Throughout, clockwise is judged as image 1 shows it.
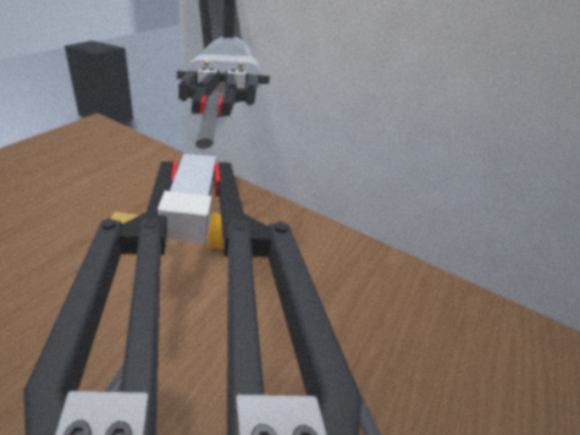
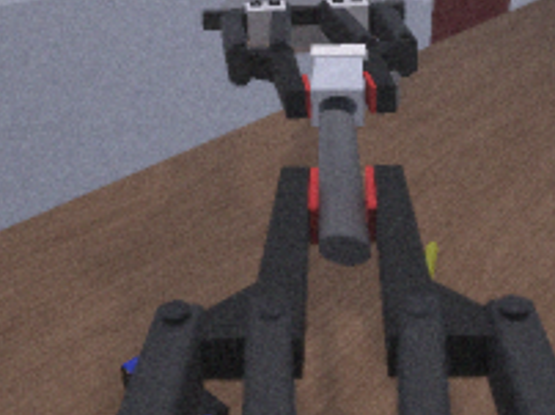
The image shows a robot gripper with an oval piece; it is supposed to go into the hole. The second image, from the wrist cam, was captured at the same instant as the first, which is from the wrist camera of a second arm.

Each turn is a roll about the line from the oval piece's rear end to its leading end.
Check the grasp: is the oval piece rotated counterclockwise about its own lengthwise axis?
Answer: yes
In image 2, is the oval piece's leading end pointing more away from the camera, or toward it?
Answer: away
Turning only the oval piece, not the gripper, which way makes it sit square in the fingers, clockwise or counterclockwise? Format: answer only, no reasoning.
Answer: clockwise
